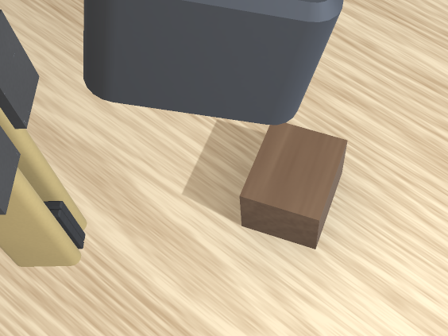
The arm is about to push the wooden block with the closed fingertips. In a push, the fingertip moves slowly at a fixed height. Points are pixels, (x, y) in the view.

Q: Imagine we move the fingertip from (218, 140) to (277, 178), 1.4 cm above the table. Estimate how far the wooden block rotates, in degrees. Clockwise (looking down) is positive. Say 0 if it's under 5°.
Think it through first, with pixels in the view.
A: In the view, it goes mostly right.
The center of mass is at (293, 183).
The push's line passes through the center of mass.
Pushing right, through the center of mass, slides it with almost no turn.
Answer: 0
